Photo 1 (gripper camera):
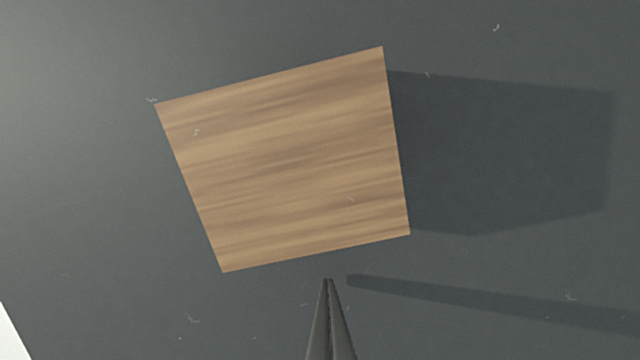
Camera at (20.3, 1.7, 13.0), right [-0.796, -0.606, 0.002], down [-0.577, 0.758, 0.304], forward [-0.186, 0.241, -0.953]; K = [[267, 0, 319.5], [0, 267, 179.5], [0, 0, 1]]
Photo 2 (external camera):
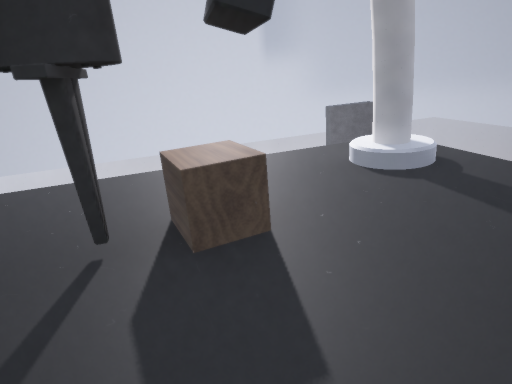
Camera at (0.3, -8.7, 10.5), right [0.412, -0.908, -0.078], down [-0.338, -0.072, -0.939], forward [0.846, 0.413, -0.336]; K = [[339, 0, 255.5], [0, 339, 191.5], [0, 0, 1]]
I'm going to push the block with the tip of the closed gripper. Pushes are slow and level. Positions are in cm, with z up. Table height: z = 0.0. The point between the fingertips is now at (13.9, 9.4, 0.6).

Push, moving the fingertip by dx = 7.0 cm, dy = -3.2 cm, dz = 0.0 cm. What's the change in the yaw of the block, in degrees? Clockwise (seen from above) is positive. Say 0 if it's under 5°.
33

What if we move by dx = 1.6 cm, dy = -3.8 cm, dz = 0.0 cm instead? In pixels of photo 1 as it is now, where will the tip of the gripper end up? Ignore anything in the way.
(348, 218)

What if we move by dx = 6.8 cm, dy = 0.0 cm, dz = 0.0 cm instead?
(221, 216)

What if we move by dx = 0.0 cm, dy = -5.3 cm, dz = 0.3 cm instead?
(393, 216)

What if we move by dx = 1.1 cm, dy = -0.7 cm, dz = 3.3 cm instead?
(319, 311)
